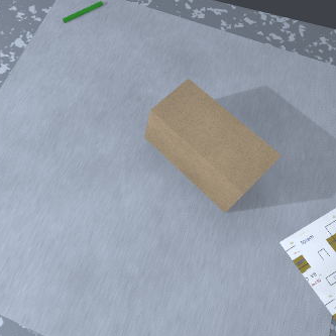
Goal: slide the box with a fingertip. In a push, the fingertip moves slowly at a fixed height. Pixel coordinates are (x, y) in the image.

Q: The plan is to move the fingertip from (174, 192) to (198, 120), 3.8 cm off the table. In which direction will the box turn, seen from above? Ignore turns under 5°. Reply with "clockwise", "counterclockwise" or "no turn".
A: clockwise
